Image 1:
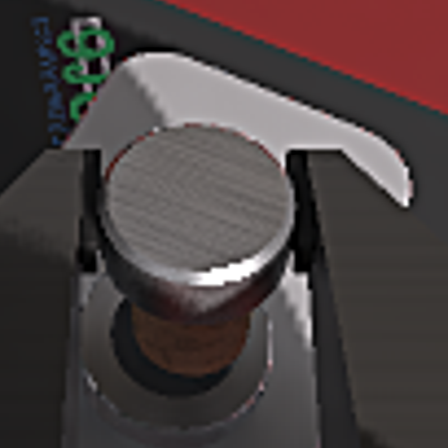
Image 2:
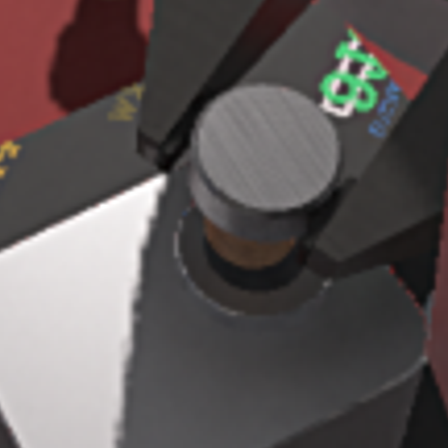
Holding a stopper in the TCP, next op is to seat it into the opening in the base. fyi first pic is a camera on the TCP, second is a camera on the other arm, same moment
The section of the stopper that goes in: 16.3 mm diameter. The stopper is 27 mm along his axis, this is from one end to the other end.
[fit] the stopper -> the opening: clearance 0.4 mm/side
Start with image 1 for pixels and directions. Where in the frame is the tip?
[191, 321]

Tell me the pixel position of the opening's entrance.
[175, 335]

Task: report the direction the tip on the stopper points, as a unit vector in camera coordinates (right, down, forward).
[0.00, 0.75, 0.66]

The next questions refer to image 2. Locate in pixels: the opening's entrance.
[255, 245]

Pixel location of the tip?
[250, 224]

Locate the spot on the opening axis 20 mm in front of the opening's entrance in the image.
[262, 179]

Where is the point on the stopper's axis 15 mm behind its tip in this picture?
[259, 182]

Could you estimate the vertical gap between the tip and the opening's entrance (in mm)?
4.5

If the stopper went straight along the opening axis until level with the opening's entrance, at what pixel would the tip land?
[249, 238]

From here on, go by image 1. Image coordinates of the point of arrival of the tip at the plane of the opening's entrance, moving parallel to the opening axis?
[187, 338]

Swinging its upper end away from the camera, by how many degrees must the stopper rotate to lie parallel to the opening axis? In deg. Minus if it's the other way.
-2

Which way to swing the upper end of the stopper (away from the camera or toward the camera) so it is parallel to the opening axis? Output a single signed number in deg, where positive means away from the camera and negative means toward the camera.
-2

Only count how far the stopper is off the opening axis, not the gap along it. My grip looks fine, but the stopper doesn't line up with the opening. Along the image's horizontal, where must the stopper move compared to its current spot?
To the left of it.

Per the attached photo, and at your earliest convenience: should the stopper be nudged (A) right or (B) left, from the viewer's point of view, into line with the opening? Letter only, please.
B

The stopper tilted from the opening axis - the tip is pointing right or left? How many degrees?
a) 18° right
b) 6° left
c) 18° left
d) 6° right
d

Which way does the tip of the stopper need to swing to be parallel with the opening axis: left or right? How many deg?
6° left
